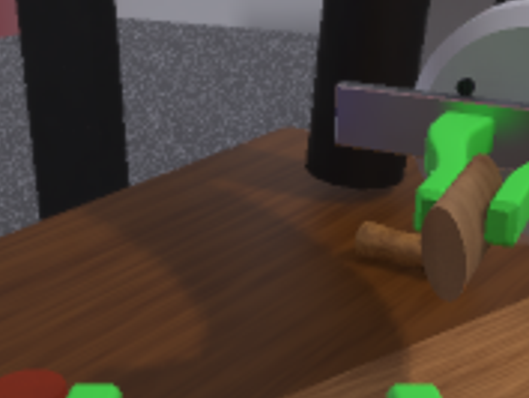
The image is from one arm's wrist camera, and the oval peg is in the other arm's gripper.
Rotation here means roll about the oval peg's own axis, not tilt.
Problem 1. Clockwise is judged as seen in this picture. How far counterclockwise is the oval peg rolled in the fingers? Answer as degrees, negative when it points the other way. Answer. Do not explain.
12

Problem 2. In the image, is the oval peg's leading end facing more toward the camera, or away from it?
Toward
